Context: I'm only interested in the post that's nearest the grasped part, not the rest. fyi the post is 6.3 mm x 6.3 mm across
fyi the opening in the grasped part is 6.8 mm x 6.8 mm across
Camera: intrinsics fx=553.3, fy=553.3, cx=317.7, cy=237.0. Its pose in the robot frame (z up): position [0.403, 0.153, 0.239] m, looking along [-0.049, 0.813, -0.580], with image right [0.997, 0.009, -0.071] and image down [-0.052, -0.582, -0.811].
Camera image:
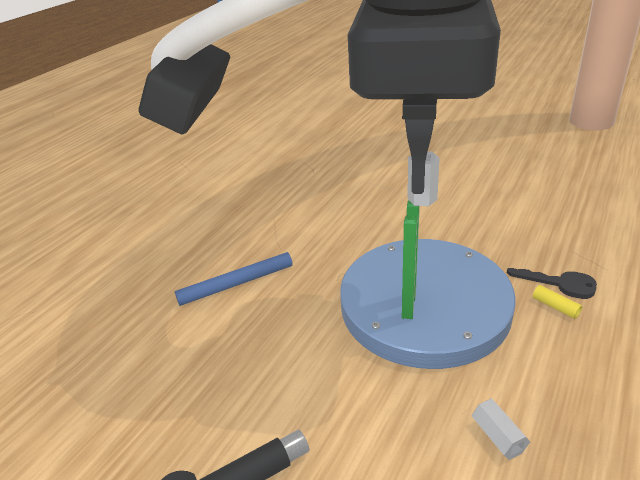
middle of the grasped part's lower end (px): [422, 199]
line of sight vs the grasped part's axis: 58 degrees
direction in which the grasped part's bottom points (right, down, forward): [0.08, 0.81, 0.57]
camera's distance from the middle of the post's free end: 29.5 cm

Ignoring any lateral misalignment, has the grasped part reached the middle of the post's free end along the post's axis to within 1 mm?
no
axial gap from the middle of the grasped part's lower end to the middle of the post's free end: 2.8 mm
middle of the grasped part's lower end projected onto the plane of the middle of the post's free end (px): [422, 204]

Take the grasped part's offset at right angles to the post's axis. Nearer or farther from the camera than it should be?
nearer

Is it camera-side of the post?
Yes.

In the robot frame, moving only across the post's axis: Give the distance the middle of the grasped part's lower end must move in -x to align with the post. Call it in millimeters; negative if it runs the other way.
4.1

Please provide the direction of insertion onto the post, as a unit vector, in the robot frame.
[0.00, 0.00, -1.00]

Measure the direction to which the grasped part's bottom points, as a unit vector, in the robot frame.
[0.01, -0.01, -1.00]
